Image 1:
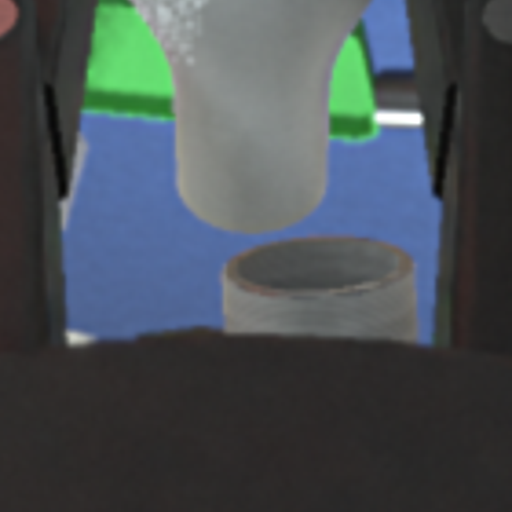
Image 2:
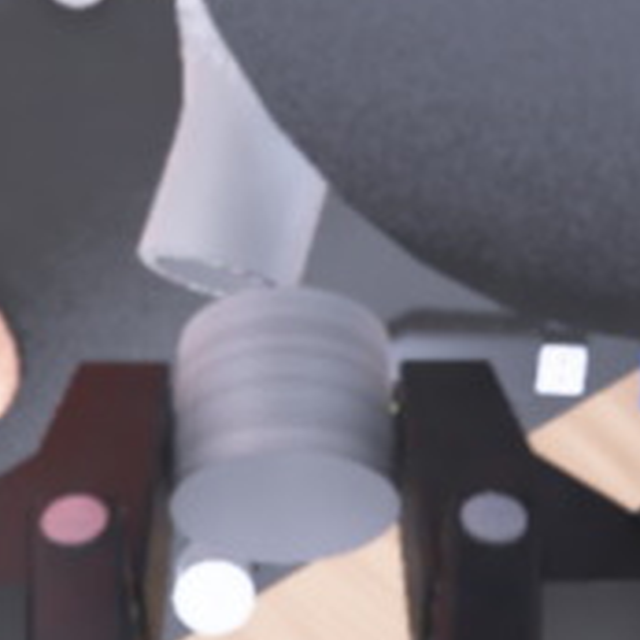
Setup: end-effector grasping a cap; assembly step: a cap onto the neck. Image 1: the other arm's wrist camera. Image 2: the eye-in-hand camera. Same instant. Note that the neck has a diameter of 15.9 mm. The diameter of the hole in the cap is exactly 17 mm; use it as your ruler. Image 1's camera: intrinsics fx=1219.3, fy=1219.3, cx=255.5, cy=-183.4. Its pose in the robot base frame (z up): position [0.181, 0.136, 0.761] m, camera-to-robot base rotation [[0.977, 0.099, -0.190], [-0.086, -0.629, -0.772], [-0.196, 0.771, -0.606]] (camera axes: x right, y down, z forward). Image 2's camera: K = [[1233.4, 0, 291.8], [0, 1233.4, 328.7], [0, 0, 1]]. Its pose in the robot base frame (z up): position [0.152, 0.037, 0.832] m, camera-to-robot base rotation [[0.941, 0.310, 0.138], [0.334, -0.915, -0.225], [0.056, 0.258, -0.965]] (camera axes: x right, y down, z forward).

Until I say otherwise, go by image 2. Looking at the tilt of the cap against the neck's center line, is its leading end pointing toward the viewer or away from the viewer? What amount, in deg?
28° away

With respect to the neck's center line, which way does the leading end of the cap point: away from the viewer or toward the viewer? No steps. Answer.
Away

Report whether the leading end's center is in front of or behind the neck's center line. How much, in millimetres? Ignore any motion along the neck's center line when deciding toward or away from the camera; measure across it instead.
4 mm in front

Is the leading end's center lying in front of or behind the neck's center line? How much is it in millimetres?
4 mm in front

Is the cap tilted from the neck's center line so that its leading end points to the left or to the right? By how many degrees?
13° left

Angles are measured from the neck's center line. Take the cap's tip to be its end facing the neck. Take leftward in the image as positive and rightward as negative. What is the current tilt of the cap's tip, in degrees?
13°

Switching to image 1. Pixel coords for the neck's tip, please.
(252, 178)

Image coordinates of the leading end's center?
(317, 263)

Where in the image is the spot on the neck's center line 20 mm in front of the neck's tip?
(252, 310)

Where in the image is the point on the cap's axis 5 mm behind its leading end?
(320, 312)

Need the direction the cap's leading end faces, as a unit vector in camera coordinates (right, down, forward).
[-0.06, -1.00, 0.05]

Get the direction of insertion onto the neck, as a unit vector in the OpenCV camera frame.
[0.00, -0.89, -0.46]

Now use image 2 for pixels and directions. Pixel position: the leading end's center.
(284, 349)

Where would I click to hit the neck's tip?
(215, 279)

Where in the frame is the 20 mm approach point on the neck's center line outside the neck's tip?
(153, 473)

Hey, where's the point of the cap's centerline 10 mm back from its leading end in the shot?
(285, 438)

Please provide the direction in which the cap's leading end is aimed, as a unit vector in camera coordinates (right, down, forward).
[-0.01, -0.80, 0.61]

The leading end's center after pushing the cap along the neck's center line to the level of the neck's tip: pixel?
(300, 297)

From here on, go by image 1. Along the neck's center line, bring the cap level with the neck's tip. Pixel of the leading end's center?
(318, 225)

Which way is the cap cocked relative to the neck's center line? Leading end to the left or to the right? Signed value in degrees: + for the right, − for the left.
-4

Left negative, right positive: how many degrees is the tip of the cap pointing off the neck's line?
-4°
